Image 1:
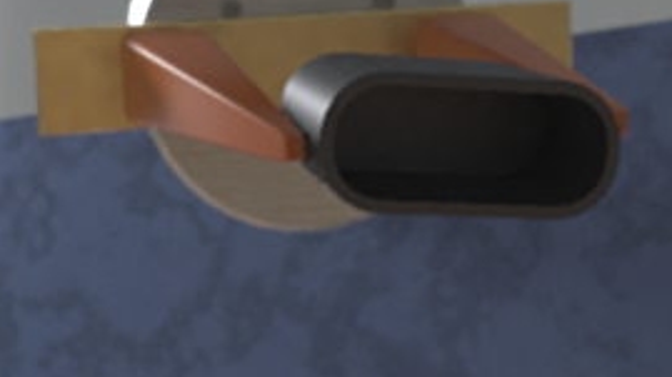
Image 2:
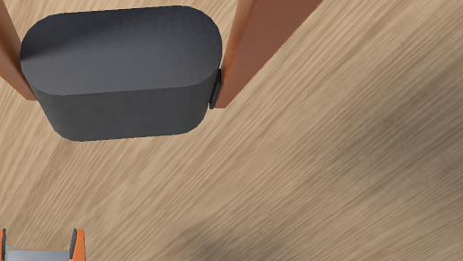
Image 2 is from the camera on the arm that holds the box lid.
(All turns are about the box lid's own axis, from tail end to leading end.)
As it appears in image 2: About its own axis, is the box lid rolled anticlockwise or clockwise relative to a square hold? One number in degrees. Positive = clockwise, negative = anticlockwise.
-7
